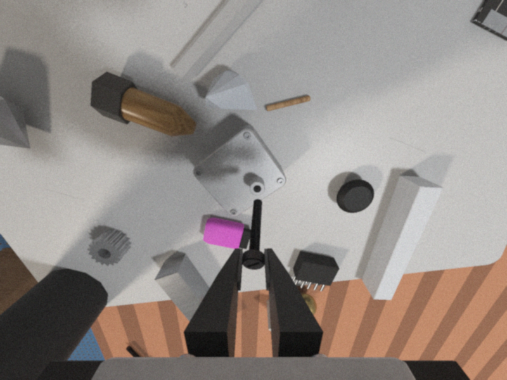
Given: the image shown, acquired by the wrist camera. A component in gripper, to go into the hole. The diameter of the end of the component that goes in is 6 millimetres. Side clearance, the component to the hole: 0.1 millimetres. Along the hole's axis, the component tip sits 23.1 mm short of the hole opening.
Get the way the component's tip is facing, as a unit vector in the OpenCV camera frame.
[0.07, -0.67, 0.74]
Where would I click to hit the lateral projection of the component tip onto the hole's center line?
[257, 202]
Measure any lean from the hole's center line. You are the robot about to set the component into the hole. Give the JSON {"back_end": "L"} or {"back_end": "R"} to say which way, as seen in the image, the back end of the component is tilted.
{"back_end": "L"}
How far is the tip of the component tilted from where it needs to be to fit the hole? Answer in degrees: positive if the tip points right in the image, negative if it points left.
+4.9°
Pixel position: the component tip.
[257, 201]
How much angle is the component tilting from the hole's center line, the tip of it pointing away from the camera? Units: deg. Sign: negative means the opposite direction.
-18.4
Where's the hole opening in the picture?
[257, 188]
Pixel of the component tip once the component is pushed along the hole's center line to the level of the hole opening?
[257, 188]
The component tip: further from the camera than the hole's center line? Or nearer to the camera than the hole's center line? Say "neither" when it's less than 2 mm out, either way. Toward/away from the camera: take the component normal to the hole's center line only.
neither
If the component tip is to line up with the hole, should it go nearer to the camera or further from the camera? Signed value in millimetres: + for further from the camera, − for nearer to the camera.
+0.6
